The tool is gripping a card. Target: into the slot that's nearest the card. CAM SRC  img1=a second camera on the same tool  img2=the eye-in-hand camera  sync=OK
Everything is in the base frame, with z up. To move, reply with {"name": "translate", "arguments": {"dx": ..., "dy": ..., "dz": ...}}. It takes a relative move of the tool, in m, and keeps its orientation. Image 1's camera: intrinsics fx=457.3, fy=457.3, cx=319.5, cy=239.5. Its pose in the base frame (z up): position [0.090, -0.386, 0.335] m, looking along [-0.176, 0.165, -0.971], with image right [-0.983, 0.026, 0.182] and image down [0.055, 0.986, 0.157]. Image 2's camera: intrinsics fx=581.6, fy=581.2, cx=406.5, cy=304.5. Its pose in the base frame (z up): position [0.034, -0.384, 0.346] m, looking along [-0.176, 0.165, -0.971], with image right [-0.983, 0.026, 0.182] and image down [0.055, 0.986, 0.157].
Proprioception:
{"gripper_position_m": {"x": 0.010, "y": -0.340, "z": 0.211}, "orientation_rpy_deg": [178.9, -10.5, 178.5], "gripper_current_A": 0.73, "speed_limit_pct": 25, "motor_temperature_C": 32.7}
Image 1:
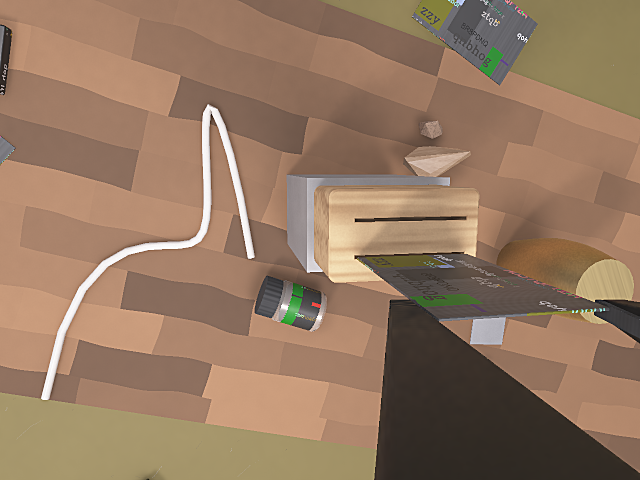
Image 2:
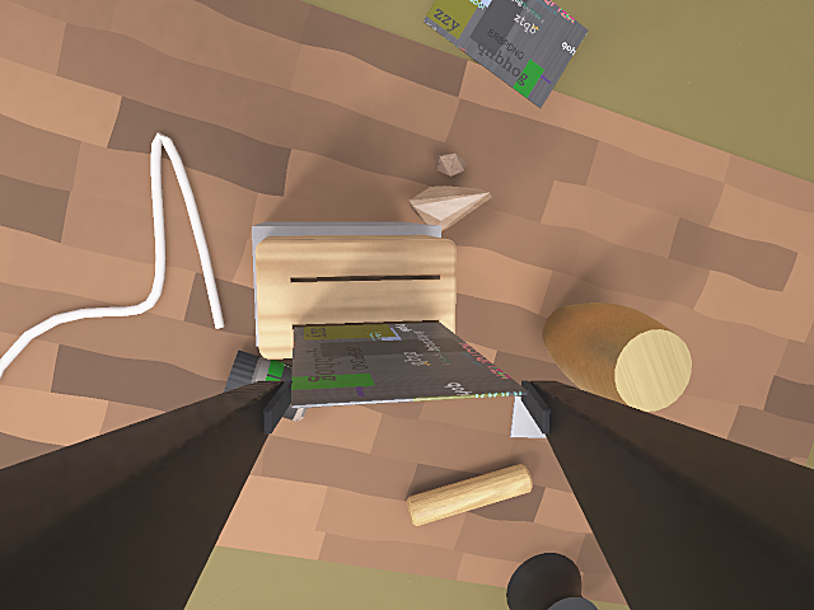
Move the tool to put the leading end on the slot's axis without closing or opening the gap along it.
{"name": "translate", "arguments": {"dx": 0.000, "dy": 0.000, "dz": 0.000}}
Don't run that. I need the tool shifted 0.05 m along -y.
{"name": "translate", "arguments": {"dx": 0.000, "dy": -0.050, "dz": 0.000}}
